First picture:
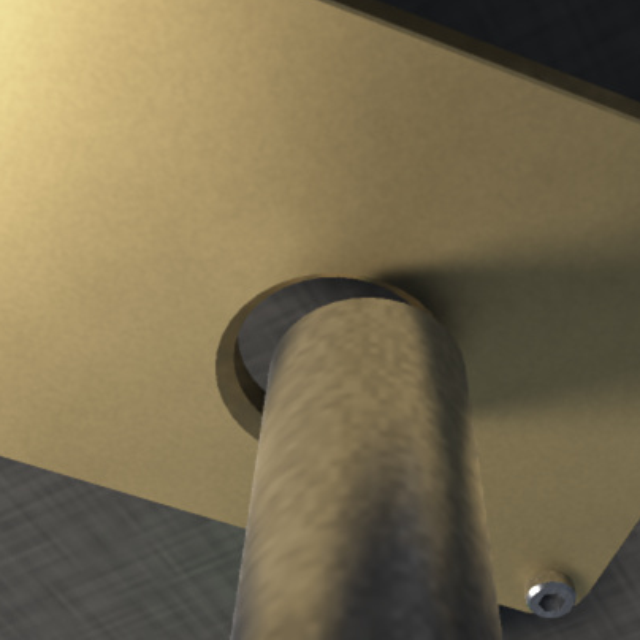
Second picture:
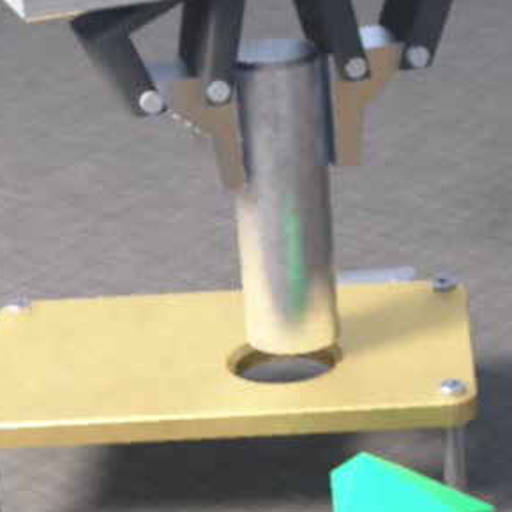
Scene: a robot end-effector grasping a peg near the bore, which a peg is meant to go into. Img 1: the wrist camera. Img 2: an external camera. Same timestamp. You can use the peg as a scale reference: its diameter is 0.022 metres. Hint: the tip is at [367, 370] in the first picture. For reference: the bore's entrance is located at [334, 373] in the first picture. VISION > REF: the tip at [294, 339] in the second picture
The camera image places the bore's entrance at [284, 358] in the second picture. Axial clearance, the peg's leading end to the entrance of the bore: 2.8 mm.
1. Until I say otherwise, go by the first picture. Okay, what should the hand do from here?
Shift the peg 3.8 mm left and 3.0 mm away from the camera. Then slide it straight in.
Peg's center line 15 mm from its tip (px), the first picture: [367, 477]
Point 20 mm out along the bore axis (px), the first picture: [327, 518]
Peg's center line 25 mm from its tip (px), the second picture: [286, 242]
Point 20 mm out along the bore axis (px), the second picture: [277, 280]
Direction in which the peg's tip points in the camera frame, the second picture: [0.06, 0.91, 0.42]
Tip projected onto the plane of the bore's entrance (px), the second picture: [295, 350]
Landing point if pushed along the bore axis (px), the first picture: [367, 353]

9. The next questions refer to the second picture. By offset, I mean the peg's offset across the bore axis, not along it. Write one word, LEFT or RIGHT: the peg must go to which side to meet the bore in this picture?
LEFT

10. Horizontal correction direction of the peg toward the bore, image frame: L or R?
L
